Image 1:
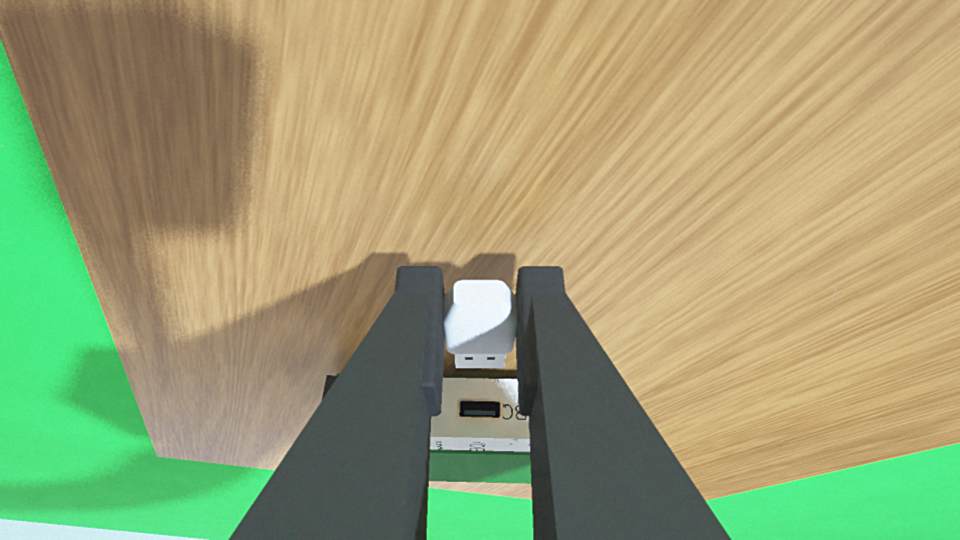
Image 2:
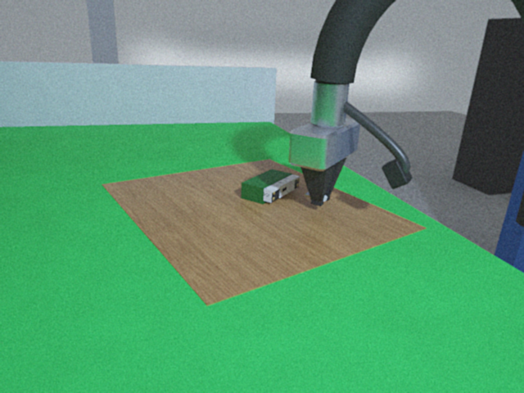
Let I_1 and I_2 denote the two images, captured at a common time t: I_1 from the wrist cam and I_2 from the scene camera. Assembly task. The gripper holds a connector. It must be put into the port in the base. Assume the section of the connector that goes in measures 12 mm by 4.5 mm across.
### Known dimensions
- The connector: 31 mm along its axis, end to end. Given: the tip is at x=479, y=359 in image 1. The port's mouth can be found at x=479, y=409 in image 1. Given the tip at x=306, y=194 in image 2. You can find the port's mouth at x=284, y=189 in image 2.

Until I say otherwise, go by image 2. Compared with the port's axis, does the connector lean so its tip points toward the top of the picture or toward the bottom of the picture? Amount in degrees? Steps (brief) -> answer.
Tip at x=306, y=194
30 mm back along its center line: x=324, y=198
If it were straight, that would be at x=324, y=198
The difference has a component of 0.0 px toward the bottom of the picture
At about 0.67 px/mm, that's 0.0 / 0.67 = 0.0 mm
Its rear end leans asin(0.0 / 30) = 0° that way
Answer: 0°
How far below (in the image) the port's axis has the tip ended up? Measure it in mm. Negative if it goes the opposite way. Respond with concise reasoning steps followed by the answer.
Tip at x=306, y=194, port at x=284, y=189
Gap along the axis ≈ 38.9 mm
Pushed straight in, it lands at x=284, y=188
Its miss has a component of 0.7 px toward the top of the picture
Scale that way ≈ 0.64 px/mm
Offset = 0.7 / 0.64 = 1.1 mm
Answer: -1.1
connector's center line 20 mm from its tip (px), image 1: x=479, y=320
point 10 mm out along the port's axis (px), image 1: x=479, y=397
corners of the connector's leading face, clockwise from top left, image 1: x=456, y=351, x=503, y=351, x=504, y=368, x=455, y=368
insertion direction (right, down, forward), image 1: [0.00, 0.57, 0.82]
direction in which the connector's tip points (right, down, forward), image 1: [0.00, 0.57, 0.82]
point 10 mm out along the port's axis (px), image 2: x=290, y=190
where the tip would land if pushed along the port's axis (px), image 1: x=479, y=412
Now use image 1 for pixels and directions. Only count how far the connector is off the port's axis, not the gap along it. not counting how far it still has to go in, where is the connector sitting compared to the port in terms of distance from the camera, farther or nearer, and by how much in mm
nearer, 1.2 mm
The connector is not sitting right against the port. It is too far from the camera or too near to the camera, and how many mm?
Too near to the camera, by 1.2 mm.
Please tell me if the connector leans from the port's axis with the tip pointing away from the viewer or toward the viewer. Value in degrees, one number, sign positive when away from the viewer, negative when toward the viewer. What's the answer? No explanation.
0
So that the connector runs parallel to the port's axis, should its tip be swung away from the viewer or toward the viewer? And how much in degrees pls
0°
